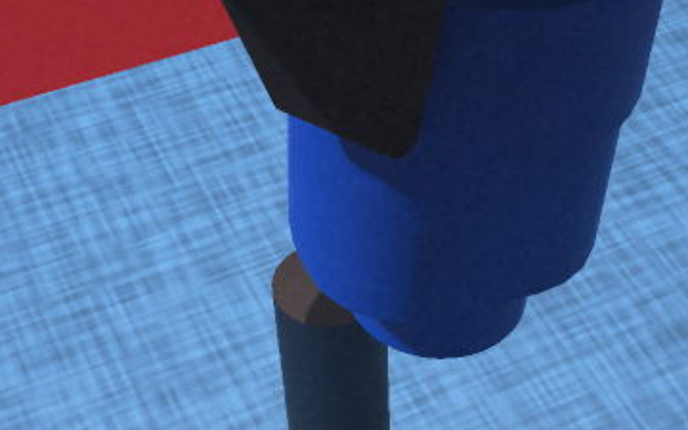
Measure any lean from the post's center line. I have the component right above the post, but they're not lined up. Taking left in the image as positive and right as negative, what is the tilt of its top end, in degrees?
-3.8°

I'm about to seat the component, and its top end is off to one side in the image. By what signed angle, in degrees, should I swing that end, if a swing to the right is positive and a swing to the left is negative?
-3.8°

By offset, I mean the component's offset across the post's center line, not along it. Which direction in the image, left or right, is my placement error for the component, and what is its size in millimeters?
Right, 11.8 mm

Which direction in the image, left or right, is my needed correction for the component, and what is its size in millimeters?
Left, 11.8 mm

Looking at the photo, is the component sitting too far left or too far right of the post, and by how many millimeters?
Too far right, 11.8 mm

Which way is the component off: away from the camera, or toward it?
toward

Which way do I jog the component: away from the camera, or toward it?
away

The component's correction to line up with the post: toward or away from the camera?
Away
